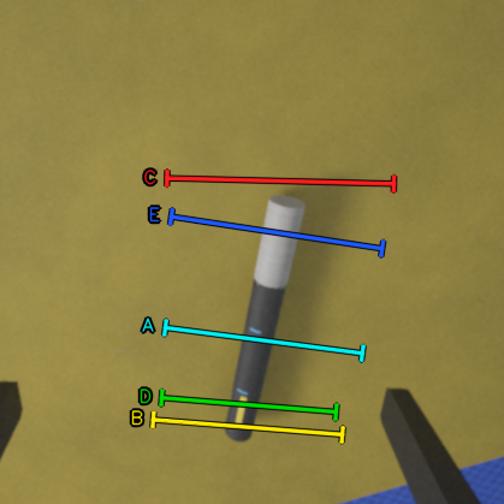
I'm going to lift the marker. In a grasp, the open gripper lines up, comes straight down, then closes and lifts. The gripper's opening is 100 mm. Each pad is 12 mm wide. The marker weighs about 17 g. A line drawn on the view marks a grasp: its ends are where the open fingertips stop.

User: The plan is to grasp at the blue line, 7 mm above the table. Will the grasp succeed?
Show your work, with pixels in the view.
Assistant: Open fingertips: (171, 216) and (382, 248)
Way in: clear.
The fingers overlap it by 9 mm from their tips.
Width at the pads: 16 mm
Once gripped, the pads press on it head-on.
Weight: about 17 g
Center of mass: (259, 329), 54 mm horizontally from the middle of where it's gripped
The pads can hold that.
Answer: Yes
